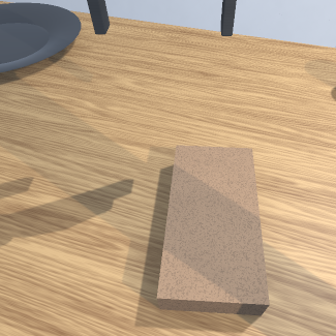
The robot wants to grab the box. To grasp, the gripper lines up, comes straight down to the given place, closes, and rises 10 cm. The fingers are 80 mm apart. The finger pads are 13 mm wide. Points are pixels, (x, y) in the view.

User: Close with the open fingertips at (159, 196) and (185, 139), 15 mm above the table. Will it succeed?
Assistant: No.
